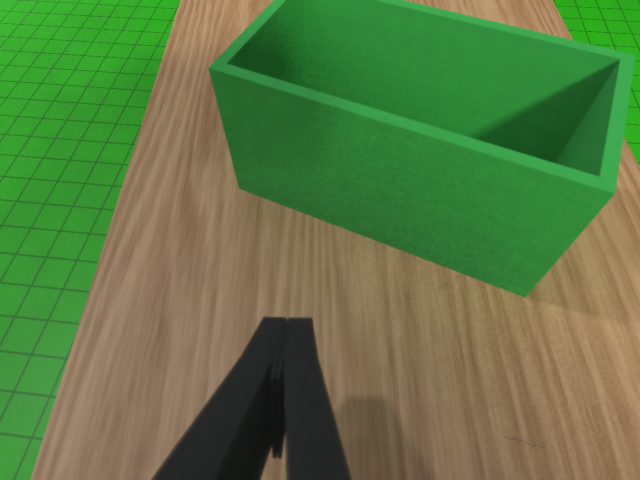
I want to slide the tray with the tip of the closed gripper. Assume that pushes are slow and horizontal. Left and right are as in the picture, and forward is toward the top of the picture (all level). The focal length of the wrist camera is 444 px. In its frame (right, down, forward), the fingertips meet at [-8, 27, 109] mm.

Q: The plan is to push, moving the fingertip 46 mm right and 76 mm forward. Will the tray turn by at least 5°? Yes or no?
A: Yes

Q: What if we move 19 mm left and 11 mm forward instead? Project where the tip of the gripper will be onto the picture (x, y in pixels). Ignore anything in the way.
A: [216, 311]
